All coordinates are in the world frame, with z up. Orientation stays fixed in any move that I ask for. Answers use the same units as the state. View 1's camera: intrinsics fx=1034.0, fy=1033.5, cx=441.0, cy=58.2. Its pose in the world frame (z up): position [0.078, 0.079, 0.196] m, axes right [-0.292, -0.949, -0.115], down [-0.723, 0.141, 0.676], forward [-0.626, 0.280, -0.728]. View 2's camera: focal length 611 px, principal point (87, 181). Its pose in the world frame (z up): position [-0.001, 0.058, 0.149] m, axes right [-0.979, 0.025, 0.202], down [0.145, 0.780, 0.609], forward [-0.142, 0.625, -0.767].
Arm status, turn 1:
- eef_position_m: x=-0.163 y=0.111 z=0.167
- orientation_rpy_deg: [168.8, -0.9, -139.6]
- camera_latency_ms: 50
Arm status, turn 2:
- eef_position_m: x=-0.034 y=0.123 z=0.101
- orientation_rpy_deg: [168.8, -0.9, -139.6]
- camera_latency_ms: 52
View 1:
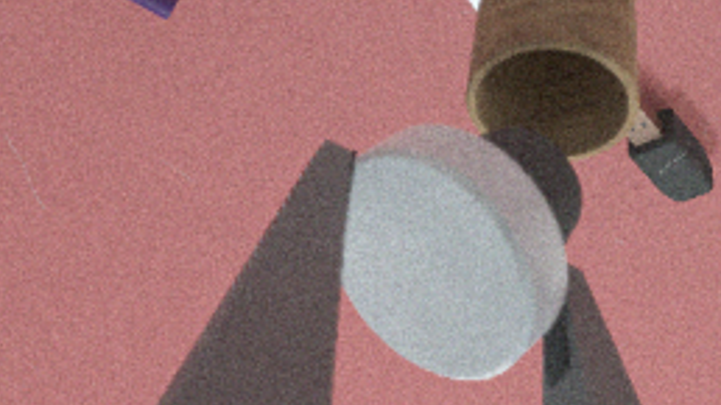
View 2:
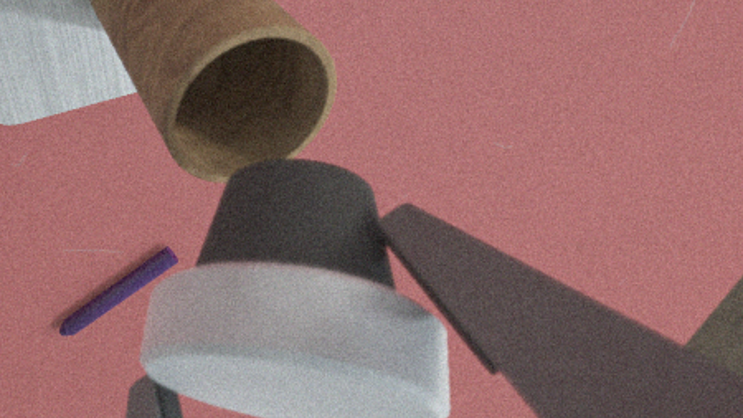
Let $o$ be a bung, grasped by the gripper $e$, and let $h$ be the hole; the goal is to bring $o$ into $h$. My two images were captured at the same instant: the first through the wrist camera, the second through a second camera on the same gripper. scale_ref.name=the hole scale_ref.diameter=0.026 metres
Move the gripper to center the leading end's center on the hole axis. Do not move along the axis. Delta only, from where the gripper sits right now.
x=0.000 y=-0.003 z=0.000
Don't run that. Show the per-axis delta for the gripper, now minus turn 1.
x=0.129 y=0.012 z=-0.066
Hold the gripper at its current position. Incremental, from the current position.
x=0.000 y=0.000 z=0.000
